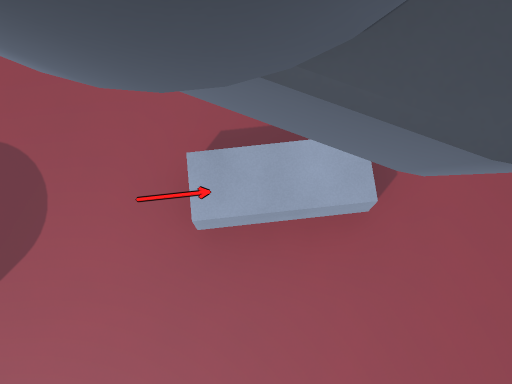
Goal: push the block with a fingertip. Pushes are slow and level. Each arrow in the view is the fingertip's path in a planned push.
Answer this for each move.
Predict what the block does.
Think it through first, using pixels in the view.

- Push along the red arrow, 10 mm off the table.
Center of mass: [279, 182]
Path: [137, 199] to [208, 191]
The line of the push goes through the center of mass.
That leaves almost no lever to turn it.
Answer: It slides along with almost no turn.
